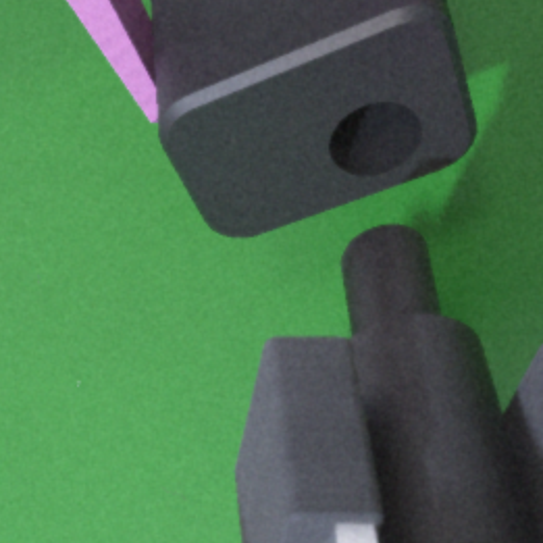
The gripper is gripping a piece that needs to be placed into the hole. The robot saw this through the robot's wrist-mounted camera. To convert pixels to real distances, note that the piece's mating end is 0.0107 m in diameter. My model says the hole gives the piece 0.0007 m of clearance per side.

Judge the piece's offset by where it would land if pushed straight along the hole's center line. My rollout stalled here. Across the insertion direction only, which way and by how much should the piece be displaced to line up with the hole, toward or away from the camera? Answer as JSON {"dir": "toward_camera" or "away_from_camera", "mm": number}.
{"dir": "toward_camera", "mm": 1}

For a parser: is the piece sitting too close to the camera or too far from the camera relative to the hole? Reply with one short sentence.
It is too far from the camera.

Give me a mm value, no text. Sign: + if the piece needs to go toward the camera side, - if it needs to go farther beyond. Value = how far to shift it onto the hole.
1

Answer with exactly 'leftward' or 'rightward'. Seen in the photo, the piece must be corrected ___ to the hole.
rightward

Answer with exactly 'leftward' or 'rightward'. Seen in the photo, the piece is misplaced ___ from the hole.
leftward

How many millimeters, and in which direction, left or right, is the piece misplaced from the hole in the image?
2 mm, left
